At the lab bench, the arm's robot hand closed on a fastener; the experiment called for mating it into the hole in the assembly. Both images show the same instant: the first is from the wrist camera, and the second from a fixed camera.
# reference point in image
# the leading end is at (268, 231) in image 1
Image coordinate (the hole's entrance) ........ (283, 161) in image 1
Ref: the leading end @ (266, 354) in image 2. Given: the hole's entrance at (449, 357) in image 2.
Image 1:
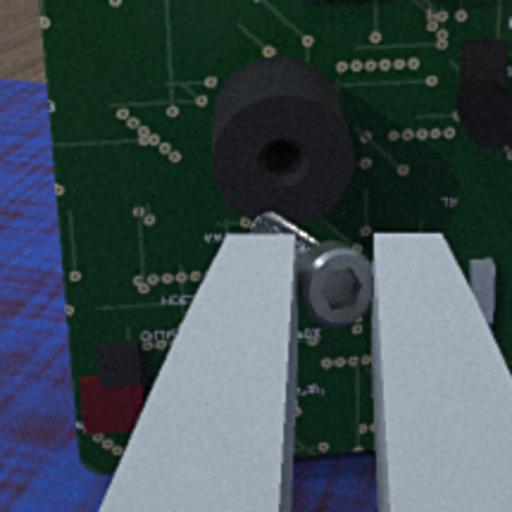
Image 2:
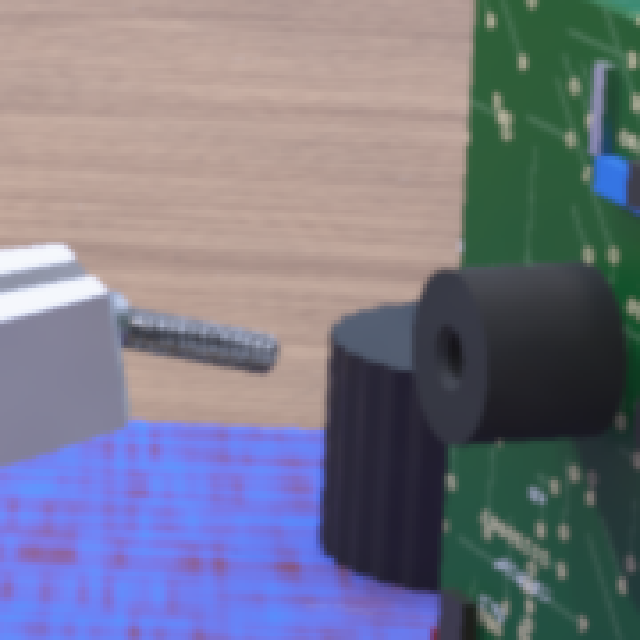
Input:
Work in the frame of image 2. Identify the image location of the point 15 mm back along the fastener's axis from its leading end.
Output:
(142, 330)
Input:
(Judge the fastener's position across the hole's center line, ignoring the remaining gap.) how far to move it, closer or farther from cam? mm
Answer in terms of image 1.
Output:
farther, 0.8 mm
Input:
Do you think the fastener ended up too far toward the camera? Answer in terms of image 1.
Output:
Yes
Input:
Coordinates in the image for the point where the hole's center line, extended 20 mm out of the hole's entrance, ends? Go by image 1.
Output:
(294, 247)
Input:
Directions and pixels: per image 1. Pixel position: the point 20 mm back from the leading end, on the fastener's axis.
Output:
(332, 282)
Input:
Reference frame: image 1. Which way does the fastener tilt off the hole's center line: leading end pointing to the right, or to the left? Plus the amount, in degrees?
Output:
left, 15°
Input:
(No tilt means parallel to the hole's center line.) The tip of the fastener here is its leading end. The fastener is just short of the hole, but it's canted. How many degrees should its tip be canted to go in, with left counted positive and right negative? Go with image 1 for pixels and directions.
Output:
-15°
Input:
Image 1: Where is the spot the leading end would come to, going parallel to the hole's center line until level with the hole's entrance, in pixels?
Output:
(262, 158)
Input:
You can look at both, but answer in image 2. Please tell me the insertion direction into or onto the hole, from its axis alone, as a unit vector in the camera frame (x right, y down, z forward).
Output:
[0.97, -0.04, 0.26]
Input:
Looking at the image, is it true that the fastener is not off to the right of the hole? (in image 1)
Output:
Yes
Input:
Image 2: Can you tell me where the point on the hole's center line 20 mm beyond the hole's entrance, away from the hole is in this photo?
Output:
(252, 368)
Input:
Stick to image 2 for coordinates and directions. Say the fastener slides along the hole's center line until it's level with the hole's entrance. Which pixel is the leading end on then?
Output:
(438, 344)
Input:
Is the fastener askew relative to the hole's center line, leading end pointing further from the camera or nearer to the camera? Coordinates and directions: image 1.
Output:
further
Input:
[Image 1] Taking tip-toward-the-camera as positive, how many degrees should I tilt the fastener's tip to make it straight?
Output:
15 degrees
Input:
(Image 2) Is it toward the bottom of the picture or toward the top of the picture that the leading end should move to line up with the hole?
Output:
down
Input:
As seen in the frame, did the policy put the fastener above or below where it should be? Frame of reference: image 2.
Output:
Above
